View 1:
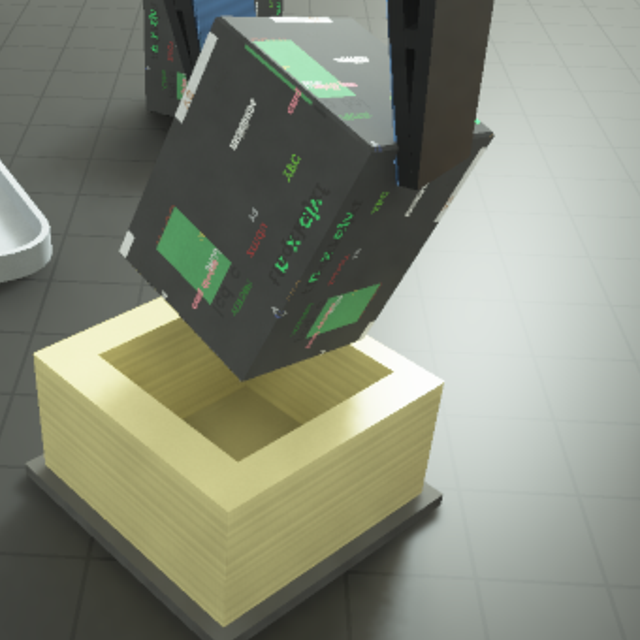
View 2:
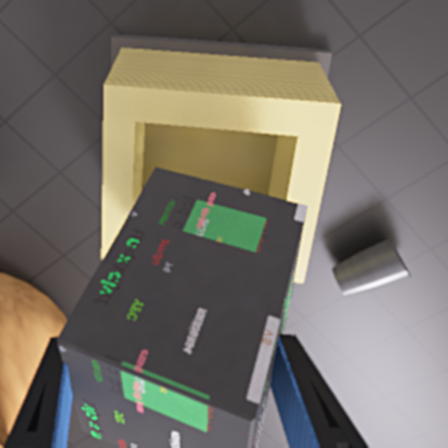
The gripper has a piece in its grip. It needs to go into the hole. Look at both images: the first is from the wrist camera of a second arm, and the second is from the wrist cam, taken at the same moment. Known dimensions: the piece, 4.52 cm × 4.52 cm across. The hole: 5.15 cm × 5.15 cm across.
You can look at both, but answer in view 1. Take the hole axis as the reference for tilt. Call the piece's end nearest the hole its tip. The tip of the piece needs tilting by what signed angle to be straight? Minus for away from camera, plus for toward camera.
+2°
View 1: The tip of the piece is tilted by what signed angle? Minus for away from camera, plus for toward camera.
-2°
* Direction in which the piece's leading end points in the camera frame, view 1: [-0.37, 0.68, 0.63]
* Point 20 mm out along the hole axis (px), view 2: (207, 234)
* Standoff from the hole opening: 13.9 mm
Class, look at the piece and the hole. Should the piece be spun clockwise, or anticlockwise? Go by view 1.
clockwise
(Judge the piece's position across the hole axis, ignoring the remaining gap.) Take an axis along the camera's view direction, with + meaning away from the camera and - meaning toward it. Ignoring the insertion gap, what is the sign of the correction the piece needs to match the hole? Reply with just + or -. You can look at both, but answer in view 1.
-
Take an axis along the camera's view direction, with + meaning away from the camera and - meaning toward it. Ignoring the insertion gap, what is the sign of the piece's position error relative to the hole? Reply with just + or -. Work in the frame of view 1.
+
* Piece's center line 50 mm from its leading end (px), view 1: (337, 120)
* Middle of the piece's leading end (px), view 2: (226, 234)
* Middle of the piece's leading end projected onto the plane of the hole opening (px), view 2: (225, 208)
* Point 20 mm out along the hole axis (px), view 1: (248, 293)
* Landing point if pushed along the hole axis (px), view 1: (241, 346)
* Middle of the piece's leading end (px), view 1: (243, 298)
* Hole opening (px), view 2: (208, 196)
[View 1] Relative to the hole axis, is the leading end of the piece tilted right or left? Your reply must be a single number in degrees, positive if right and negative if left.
-21
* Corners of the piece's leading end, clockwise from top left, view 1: (122, 255), (245, 230), (358, 340), (240, 381)
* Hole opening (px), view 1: (245, 363)
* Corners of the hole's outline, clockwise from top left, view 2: (134, 121), (298, 135), (275, 265), (130, 249)
